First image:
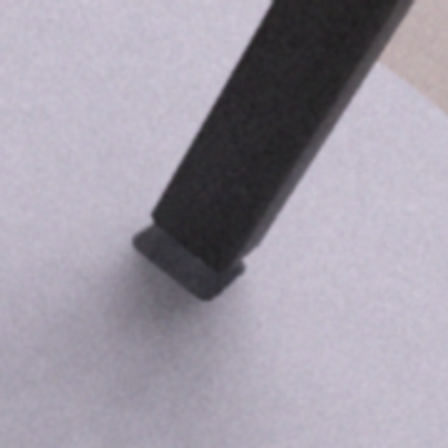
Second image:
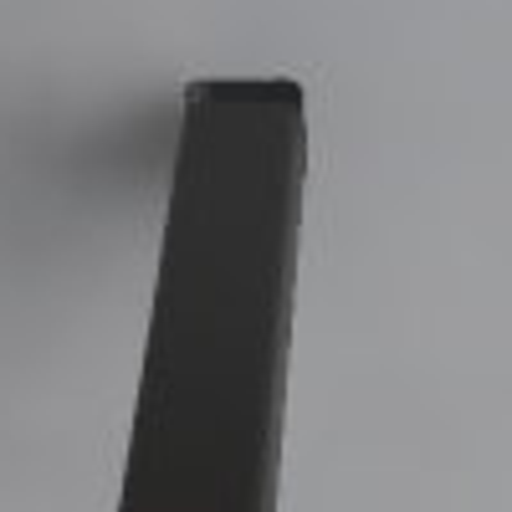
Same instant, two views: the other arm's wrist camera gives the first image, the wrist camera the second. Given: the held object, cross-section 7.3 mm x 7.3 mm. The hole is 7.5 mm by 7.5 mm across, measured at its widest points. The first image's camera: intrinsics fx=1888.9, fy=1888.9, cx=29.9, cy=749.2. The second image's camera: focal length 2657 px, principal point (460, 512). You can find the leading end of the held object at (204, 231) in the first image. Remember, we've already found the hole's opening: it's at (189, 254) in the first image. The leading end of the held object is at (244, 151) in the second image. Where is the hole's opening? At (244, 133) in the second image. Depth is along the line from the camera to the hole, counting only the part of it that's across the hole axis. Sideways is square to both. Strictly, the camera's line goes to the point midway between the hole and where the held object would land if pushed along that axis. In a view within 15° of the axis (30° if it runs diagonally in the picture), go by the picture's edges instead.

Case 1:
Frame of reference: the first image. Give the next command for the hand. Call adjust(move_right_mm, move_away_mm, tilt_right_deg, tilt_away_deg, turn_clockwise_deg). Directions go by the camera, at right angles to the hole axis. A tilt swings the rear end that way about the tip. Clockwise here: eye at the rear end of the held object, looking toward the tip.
adjust(-0.1, -0.1, 0, 0, 0)
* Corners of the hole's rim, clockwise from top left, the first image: (128, 242), (173, 206), (249, 266), (206, 304)
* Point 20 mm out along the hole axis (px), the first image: (323, 34)
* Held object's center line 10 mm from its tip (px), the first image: (269, 124)
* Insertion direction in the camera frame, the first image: [-0.39, 0.55, 0.74]
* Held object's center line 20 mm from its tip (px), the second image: (223, 322)
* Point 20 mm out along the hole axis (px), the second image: (224, 301)
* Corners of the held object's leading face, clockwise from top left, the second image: (182, 100), (299, 99), (304, 201), (190, 202)
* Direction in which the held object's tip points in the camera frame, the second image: [-0.01, -0.60, 0.80]
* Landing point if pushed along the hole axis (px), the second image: (246, 134)
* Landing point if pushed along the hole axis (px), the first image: (190, 254)

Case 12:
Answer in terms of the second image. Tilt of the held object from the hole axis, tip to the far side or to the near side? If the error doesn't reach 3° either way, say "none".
none
